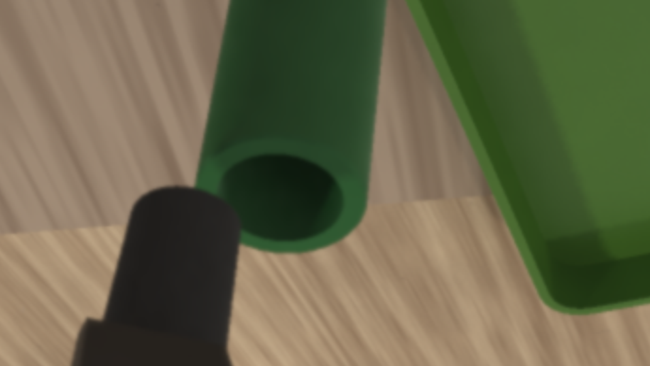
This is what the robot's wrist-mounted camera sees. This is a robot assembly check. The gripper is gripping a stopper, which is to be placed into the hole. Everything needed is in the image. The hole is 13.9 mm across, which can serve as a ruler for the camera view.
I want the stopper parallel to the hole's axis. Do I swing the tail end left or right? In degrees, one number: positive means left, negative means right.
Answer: 0.0
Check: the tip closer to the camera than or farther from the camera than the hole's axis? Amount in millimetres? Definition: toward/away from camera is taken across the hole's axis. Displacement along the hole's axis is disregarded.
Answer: 2.6 mm closer
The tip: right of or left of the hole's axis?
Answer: left
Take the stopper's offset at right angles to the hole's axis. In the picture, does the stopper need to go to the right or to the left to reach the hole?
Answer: It needs to go to the right.
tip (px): (185, 224)
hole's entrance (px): (279, 199)
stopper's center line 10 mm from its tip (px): (171, 300)
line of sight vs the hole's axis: 47.9°
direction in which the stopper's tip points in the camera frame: [0.15, -0.85, 0.50]
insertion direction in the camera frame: [0.15, -0.85, 0.50]
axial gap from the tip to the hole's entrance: 7.9 mm
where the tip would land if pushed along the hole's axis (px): (196, 168)
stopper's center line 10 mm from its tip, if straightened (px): (171, 300)
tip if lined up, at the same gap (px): (271, 255)
